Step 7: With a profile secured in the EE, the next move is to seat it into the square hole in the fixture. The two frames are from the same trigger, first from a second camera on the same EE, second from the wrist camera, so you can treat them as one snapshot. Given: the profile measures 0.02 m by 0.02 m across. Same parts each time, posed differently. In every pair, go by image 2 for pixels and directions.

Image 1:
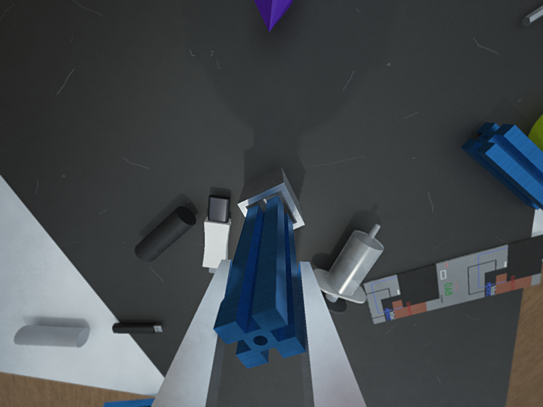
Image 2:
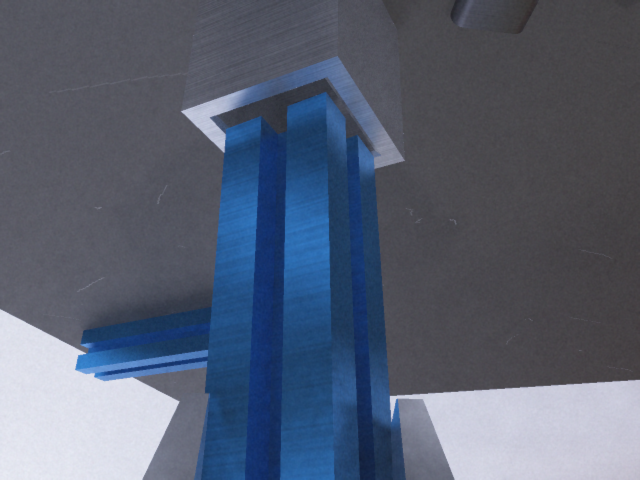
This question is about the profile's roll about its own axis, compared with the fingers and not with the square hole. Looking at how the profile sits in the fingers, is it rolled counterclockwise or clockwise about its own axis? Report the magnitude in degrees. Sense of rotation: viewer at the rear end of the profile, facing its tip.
29 degrees counterclockwise

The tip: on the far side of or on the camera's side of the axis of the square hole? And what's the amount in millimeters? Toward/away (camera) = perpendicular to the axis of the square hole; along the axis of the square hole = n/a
0.2 mm to the camera's side

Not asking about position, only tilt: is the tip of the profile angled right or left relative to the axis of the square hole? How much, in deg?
2 degrees left

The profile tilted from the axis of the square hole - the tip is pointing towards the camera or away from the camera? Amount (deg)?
1 degree away
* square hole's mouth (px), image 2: (298,137)
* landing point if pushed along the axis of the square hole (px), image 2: (302,136)
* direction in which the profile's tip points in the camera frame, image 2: [-0.01, -0.87, 0.50]

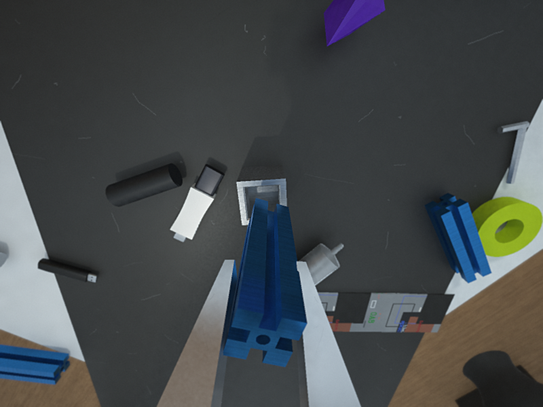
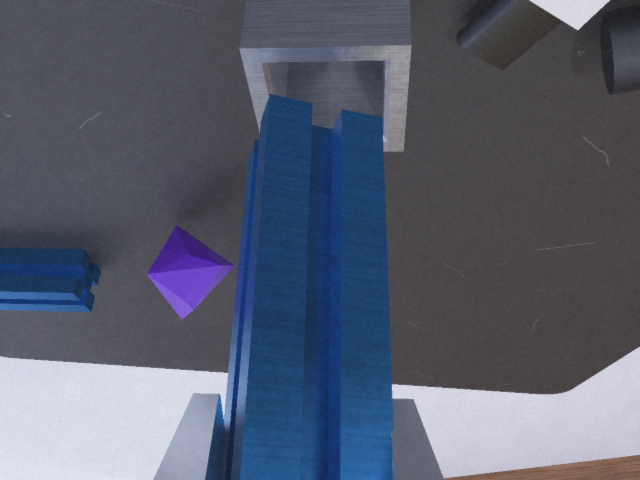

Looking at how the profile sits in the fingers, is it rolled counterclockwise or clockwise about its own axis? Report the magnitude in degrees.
15 degrees clockwise

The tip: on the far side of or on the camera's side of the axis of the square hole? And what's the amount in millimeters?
4.0 mm to the camera's side

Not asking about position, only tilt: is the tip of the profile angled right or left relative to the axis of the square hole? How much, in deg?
1 degree left

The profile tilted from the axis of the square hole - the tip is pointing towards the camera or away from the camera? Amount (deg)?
0 degrees
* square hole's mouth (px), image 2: (329,104)
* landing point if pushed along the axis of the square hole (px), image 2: (314,90)
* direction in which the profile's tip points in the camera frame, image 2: [0.02, -0.87, 0.49]

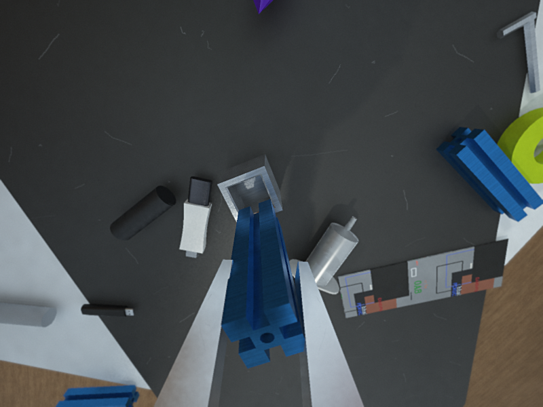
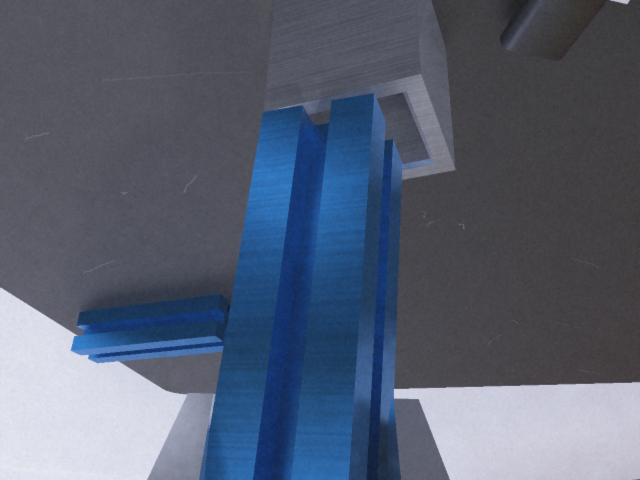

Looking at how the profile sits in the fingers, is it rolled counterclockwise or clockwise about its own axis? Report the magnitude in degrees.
21 degrees counterclockwise

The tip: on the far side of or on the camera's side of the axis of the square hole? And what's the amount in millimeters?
11.1 mm to the camera's side

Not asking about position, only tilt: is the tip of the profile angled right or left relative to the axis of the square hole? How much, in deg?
3 degrees right

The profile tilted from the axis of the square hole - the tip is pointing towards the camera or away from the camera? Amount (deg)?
1 degree towards
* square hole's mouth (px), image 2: (365,142)
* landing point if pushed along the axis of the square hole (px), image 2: (336,106)
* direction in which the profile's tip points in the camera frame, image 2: [0.09, -0.88, 0.46]
